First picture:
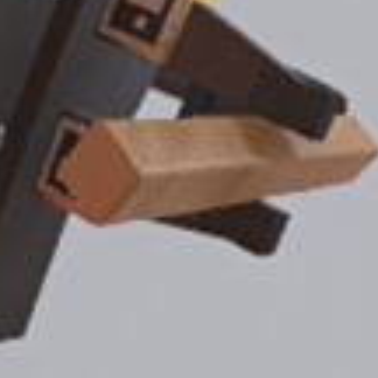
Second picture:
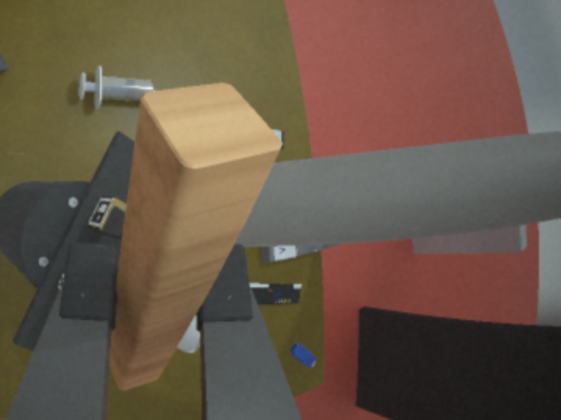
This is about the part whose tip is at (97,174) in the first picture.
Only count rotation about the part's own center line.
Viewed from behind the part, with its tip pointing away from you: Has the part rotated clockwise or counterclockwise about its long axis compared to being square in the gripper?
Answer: Counterclockwise
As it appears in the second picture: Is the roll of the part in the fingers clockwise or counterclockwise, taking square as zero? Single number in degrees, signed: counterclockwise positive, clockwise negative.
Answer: 24
